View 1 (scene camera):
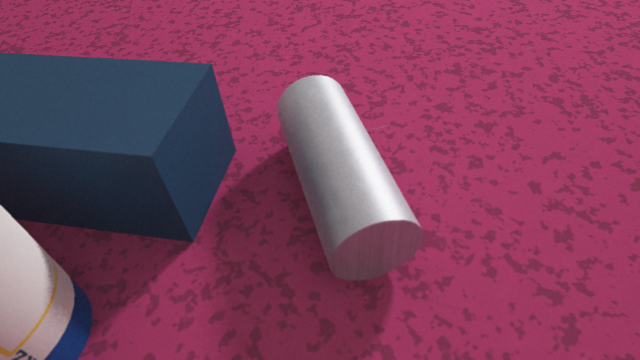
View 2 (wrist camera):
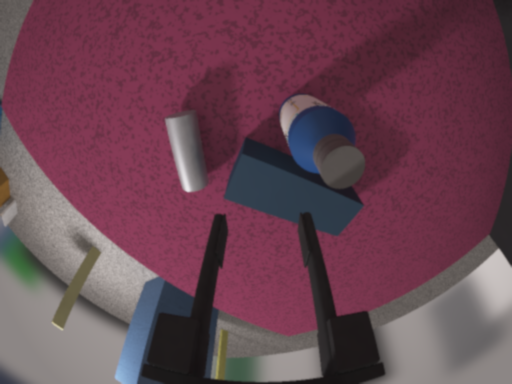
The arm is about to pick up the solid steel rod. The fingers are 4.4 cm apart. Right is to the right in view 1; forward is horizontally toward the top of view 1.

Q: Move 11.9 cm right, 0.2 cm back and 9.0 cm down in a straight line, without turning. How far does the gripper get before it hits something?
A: All the way
